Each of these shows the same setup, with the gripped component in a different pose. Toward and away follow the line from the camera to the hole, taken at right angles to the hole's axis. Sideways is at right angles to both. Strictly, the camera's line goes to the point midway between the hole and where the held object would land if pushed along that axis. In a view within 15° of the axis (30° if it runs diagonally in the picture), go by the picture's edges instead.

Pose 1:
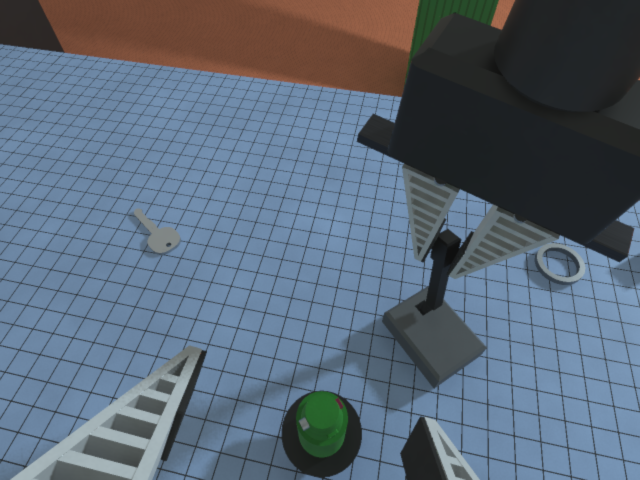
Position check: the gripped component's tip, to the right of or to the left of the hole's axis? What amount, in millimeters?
4.9 mm right
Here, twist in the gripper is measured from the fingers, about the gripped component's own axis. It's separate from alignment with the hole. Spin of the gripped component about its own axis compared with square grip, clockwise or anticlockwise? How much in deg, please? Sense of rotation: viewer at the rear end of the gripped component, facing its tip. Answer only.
28.5° clockwise
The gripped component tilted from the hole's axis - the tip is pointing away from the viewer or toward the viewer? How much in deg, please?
5.9° toward
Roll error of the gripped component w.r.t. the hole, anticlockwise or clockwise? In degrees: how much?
0.4° anticlockwise
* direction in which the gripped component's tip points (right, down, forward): [0.06, 0.71, 0.70]
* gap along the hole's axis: 7.0 mm

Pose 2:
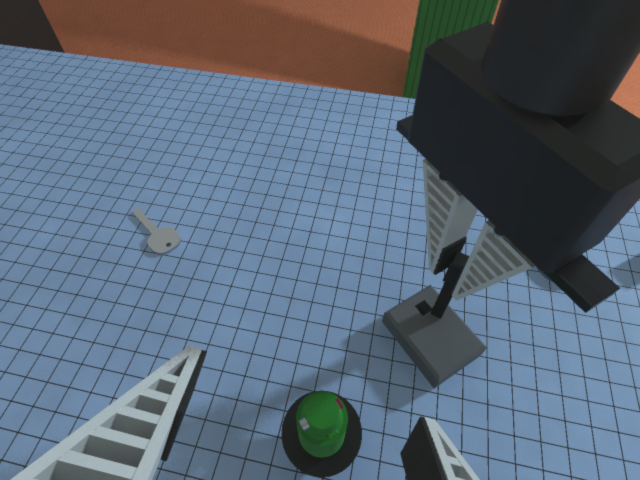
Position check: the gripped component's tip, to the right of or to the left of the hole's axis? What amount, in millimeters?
8.8 mm right
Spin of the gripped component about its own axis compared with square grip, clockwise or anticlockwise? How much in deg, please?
30.2° anticlockwise
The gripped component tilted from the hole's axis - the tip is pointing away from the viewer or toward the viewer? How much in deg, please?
0.0°
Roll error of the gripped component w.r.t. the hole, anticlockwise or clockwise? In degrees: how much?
28.0° anticlockwise
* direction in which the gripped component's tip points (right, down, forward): [0.00, 0.59, 0.80]
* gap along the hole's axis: 0.2 mm

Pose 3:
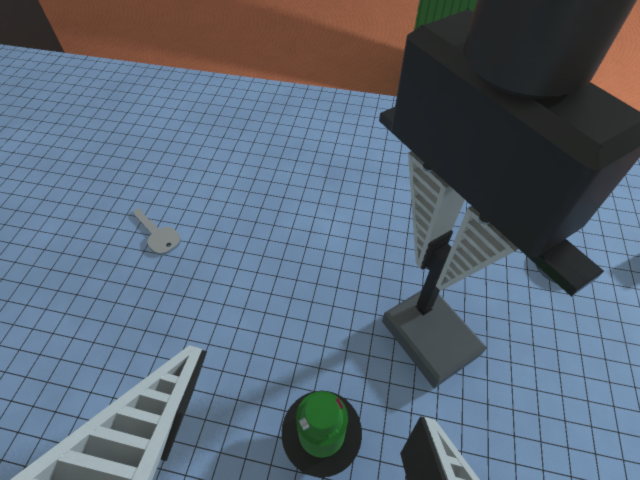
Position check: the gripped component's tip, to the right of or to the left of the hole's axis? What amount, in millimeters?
0.0 mm
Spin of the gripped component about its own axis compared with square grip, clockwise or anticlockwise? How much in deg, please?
0.0°
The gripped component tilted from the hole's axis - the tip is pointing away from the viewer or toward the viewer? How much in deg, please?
0.0°
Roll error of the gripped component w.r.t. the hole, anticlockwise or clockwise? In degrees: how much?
0.0°
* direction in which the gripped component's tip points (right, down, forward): [0.00, 0.59, 0.80]
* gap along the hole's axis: 2.8 mm
